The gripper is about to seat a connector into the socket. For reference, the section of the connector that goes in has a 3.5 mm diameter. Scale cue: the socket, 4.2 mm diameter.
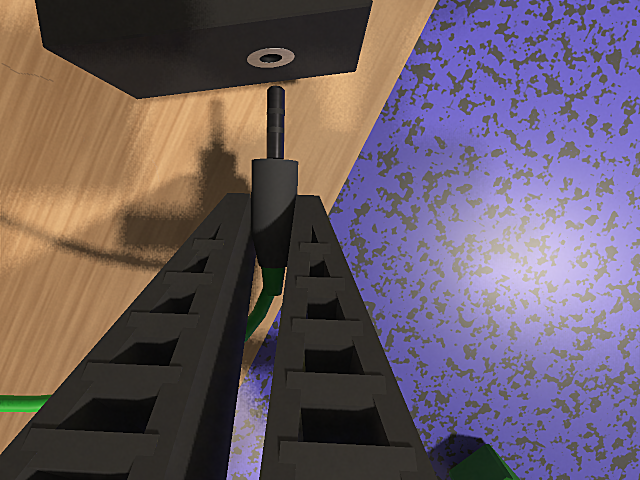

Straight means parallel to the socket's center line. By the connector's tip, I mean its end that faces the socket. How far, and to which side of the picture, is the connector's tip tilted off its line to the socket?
8° to the right
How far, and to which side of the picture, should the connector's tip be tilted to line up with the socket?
8° to the left
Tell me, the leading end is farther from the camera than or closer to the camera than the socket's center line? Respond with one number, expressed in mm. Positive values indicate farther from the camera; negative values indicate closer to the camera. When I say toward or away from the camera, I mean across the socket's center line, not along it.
3.6
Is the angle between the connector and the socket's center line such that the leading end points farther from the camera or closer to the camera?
Closer
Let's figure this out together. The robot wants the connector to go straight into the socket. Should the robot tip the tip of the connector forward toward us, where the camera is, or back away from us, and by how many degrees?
Back away from us, 2 degrees.
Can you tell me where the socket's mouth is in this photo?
(270, 58)
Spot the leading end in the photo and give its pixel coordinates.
(276, 87)
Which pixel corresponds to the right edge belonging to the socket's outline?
(282, 57)
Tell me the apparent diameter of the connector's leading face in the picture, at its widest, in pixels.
13
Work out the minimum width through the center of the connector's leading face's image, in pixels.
4
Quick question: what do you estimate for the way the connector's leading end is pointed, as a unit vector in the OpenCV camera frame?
[0.03, -0.99, -0.12]
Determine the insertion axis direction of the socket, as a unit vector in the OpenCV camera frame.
[-0.11, -0.99, -0.10]
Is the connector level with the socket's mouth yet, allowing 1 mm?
No
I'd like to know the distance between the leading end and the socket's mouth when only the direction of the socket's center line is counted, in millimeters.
4.1
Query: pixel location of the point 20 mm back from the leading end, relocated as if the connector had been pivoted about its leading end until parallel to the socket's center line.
(287, 190)
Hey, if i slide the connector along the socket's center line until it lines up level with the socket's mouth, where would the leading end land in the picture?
(273, 65)
